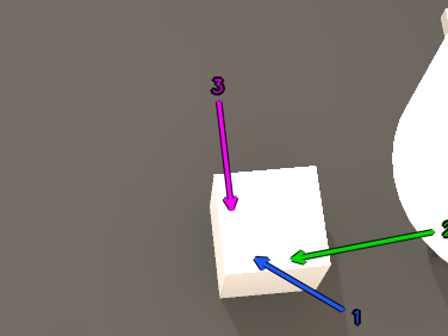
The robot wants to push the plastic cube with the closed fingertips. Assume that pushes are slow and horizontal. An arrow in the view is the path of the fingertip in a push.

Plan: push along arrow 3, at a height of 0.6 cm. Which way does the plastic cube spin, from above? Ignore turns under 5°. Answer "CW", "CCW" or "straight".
CCW
